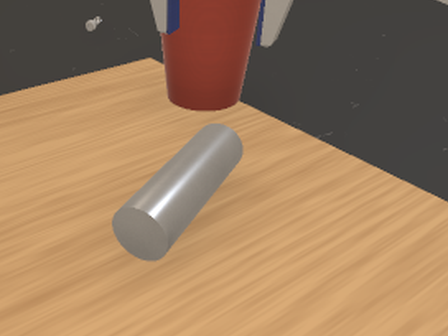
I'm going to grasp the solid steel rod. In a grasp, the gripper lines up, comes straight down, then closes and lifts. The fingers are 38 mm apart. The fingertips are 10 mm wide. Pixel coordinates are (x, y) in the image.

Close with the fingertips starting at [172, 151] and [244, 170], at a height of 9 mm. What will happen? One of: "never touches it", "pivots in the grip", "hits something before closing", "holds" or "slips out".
holds
